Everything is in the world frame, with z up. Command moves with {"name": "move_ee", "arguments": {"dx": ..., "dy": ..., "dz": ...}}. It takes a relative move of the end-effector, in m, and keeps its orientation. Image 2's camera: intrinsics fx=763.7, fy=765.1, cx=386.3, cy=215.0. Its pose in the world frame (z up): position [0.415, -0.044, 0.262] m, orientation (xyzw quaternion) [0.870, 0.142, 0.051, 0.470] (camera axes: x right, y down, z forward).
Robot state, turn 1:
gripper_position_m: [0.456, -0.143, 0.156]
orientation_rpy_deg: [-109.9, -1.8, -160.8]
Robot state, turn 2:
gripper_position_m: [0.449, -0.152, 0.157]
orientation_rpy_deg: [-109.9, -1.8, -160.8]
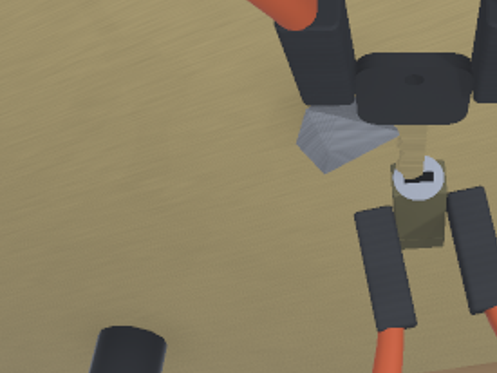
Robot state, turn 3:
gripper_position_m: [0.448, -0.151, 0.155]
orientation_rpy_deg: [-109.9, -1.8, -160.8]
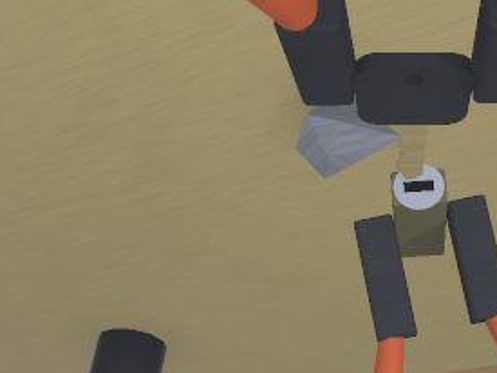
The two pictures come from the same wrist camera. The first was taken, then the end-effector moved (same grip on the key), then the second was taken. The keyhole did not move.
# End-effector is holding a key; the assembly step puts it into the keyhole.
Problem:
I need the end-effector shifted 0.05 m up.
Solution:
{"name": "move_ee", "arguments": {"dx": 0.000, "dy": 0.000, "dz": 0.050}}

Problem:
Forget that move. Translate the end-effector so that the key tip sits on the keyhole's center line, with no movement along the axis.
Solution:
{"name": "move_ee", "arguments": {"dx": 0.003, "dy": 0.000, "dz": 0.002}}
